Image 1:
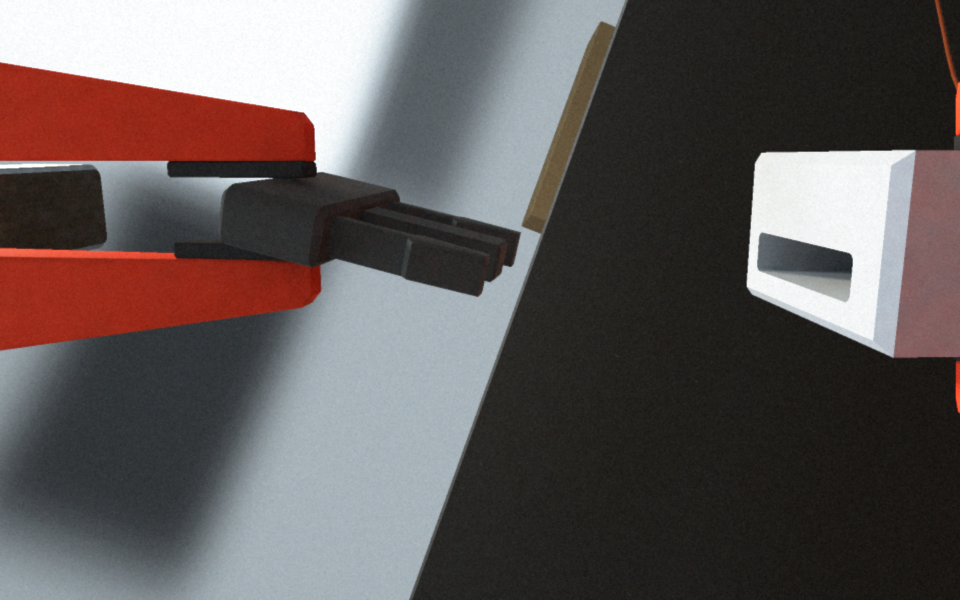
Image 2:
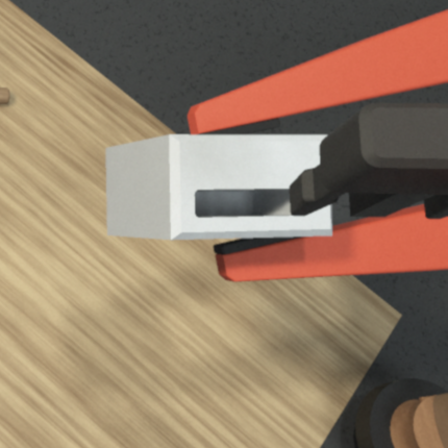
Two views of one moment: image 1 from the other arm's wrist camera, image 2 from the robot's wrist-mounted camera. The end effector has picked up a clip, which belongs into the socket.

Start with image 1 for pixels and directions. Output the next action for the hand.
Swing the clip's back end 15 degrees toward the bottom of the picture and 14 degrees toward the viewer, pivoting on its leading end. Twist it 4 degrees anticlockwise, as seen from its back end. Shift the clip 0.5 mm toward the bottom of the picture and 5.4 mm toward the viewer. Then slide it straight in.
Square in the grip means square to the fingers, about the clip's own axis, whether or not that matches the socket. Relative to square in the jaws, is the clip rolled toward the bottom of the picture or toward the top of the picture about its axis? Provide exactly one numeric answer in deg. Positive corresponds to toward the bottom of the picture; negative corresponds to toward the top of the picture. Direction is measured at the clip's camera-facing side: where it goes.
+2
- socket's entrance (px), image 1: [798, 263]
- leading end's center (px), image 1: [501, 261]
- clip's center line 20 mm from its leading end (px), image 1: [374, 228]
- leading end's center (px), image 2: [364, 201]
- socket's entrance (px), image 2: [252, 202]
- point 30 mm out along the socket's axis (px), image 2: [345, 200]
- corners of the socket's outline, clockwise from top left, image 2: [194, 189], [307, 188], [308, 215], [194, 217]
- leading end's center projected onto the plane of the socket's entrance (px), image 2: [230, 204]
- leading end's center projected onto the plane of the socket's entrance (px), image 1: [781, 259]
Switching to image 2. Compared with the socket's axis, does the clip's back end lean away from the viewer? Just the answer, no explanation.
no
